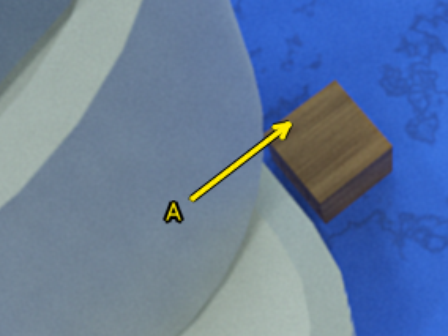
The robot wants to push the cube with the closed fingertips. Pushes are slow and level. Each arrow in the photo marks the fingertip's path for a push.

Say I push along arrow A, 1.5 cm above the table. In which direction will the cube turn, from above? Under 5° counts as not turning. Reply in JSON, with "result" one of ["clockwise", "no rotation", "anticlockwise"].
{"result": "clockwise"}
